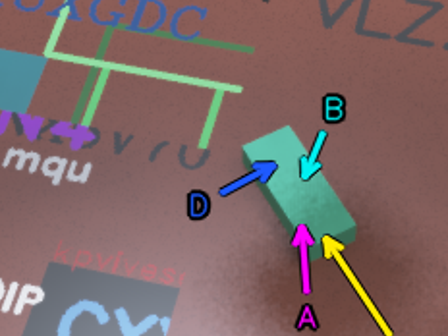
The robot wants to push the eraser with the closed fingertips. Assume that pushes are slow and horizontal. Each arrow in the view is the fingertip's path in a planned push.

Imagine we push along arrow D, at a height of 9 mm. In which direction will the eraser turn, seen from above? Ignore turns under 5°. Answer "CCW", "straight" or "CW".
CW
